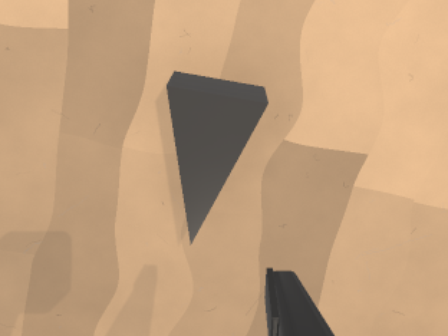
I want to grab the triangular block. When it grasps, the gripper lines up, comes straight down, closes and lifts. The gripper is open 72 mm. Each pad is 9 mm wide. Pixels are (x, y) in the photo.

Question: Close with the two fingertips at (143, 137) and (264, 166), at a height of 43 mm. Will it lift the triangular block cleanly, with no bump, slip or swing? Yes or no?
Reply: No
